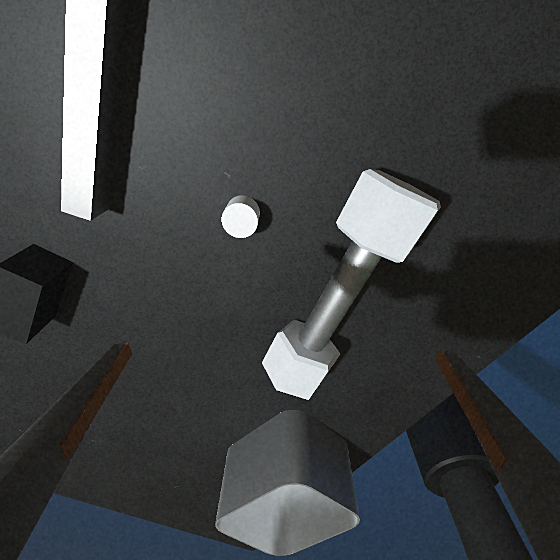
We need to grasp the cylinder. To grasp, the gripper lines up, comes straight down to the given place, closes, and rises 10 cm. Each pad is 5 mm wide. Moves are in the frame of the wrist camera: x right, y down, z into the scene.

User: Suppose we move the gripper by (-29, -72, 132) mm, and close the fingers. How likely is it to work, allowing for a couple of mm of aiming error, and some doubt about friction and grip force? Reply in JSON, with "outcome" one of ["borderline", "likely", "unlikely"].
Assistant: {"outcome": "likely"}

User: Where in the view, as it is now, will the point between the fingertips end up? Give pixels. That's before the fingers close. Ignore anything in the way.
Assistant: (241, 215)

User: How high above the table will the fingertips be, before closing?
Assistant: 11 mm

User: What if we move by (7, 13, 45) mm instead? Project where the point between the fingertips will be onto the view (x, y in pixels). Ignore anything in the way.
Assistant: (298, 358)

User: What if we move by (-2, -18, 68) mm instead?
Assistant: (277, 290)

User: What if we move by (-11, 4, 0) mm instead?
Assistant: (249, 362)

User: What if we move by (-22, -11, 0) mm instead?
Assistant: (217, 318)
